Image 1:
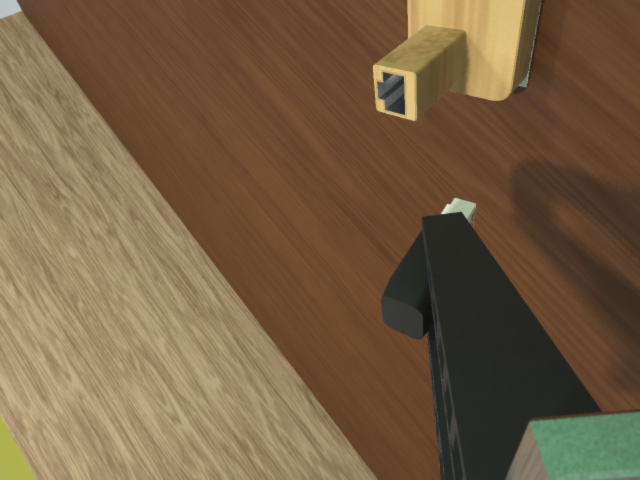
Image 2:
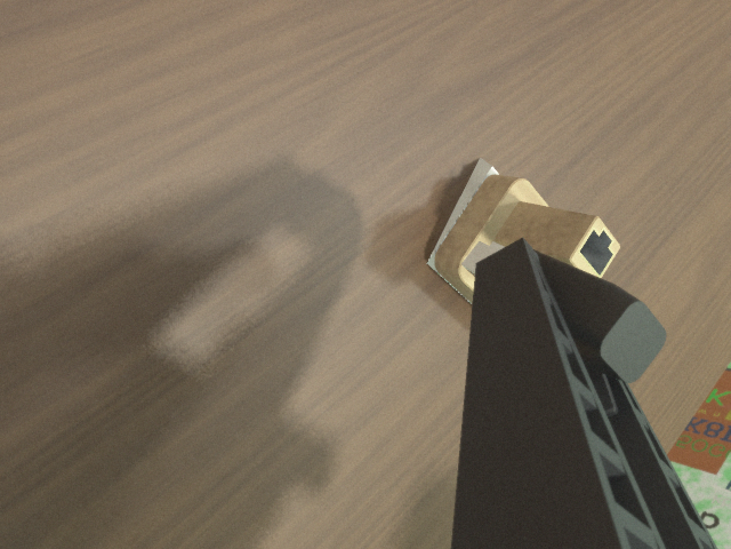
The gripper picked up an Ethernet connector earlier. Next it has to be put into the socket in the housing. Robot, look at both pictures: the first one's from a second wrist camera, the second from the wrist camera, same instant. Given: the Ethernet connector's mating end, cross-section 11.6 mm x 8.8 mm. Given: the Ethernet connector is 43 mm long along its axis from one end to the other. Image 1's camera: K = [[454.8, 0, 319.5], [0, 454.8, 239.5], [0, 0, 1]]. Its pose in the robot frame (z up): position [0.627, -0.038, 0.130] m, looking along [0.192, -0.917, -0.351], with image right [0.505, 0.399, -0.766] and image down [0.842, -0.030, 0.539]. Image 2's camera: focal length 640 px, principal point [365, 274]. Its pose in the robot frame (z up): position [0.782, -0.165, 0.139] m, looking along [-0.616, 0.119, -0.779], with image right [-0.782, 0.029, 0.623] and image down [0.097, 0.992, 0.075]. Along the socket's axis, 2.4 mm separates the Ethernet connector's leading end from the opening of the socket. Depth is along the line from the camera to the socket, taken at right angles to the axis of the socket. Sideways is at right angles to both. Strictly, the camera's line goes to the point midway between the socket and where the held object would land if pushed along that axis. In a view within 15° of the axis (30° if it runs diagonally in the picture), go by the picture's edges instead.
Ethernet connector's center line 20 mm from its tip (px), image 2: [543, 296]
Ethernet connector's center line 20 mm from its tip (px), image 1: [437, 258]
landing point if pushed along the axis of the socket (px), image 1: [468, 209]
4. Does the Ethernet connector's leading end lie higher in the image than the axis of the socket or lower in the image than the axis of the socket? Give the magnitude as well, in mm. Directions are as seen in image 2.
lower, 10.7 mm
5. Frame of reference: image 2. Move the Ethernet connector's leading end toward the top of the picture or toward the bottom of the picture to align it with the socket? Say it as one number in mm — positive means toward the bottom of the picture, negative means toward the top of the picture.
-10.7
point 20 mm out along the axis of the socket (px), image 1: [352, 129]
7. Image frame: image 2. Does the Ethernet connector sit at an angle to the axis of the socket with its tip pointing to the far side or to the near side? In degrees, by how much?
far side, 3°
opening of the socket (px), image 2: [596, 252]
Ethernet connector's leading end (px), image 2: [483, 266]
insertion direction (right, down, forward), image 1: [0.63, -0.62, 0.46]
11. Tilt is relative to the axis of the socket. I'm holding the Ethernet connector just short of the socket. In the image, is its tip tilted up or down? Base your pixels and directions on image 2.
Up
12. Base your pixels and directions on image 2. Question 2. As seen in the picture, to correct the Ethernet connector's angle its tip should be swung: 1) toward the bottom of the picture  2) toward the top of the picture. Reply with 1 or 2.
1
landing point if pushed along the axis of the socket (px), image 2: [476, 263]
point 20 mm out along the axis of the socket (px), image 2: [664, 270]
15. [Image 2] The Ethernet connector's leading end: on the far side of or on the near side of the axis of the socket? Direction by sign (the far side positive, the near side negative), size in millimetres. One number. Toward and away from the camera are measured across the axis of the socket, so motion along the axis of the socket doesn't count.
-40.9
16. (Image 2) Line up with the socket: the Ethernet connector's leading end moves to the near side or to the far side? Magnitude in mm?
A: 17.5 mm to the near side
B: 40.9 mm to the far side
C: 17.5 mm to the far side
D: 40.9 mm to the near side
B
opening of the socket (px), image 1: [394, 93]
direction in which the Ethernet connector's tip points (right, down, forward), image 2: [-0.46, -0.32, 0.83]
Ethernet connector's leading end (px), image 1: [464, 214]
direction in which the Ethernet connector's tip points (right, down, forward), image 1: [0.54, -0.66, 0.51]
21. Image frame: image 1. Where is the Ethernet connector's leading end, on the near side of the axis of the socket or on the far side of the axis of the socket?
far side
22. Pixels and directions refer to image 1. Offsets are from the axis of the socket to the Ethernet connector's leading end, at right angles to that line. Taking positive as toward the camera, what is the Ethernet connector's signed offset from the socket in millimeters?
-13.5 mm
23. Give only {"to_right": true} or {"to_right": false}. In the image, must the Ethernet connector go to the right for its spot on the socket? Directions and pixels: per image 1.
{"to_right": false}
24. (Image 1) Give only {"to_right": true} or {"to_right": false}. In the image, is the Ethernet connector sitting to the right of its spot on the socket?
{"to_right": true}
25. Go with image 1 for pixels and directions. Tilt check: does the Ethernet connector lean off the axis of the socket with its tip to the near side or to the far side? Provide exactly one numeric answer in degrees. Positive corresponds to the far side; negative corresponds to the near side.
3
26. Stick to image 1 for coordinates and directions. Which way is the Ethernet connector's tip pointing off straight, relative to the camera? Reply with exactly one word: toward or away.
away
